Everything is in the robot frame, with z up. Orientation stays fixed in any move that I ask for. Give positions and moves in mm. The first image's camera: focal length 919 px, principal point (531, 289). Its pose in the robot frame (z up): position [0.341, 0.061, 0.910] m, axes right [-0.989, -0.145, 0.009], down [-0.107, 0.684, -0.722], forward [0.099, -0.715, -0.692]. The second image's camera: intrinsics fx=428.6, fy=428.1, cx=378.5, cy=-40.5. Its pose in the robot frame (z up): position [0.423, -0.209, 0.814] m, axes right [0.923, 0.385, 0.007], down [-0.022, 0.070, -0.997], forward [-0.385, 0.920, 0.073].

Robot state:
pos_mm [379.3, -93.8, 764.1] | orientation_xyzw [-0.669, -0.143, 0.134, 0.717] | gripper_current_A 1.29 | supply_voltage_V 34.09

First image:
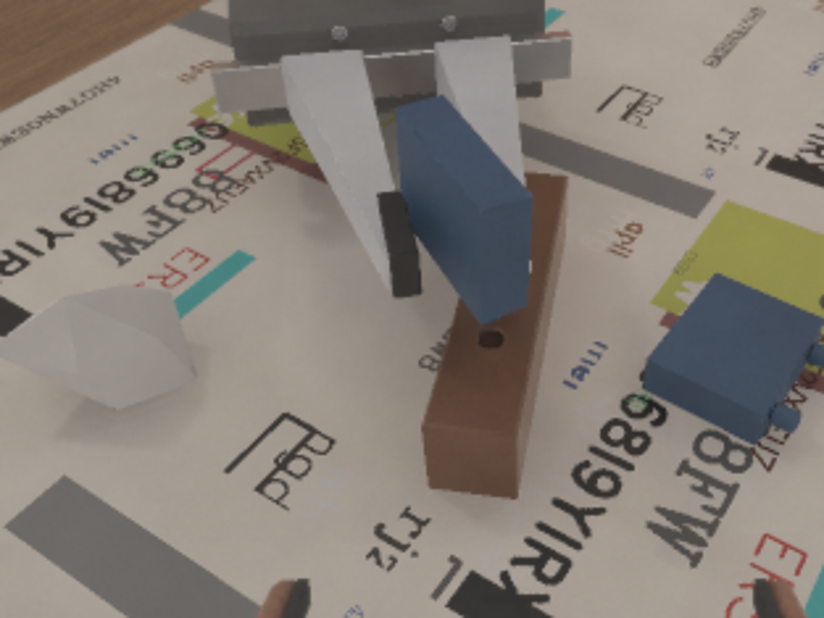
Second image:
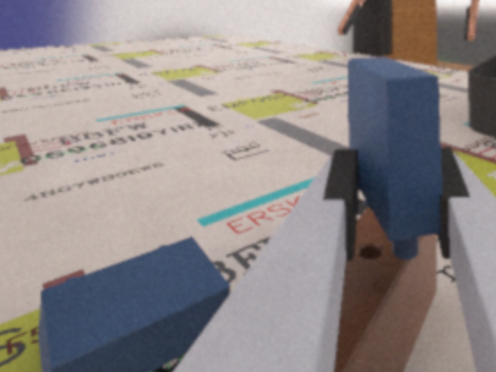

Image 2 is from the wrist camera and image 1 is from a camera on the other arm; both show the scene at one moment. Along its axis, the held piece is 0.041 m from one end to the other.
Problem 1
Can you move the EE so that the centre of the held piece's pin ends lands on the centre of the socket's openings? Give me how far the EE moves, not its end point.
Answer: [-8.2, -5.9, -11.6]
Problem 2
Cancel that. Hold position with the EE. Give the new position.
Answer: [379.3, -93.8, 764.1]
